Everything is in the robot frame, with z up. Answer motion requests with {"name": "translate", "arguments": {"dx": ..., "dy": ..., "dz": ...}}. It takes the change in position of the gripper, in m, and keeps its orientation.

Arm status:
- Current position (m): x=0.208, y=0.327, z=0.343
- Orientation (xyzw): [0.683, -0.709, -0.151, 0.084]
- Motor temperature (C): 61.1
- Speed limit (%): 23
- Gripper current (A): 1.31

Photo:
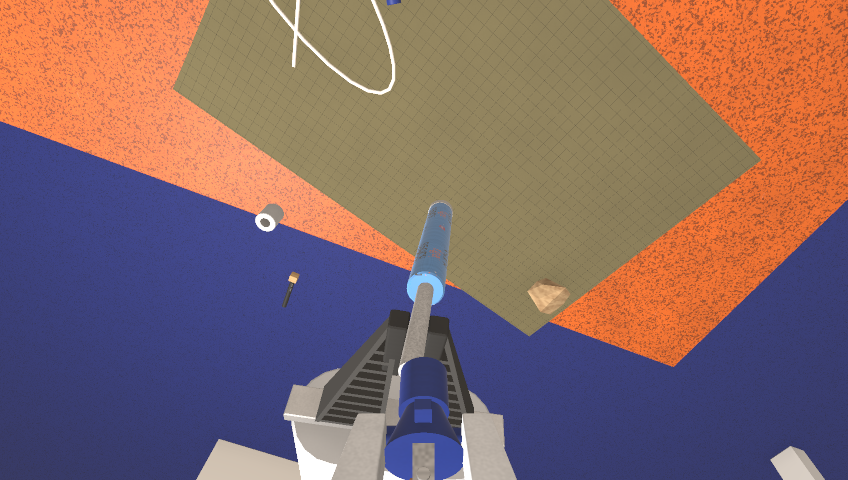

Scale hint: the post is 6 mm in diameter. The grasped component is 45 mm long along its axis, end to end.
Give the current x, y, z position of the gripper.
x=0.208, y=0.327, z=0.343

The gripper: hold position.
{"name": "translate", "arguments": {"dx": 0.000, "dy": 0.000, "dz": 0.000}}

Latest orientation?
[0.683, -0.709, -0.151, 0.084]
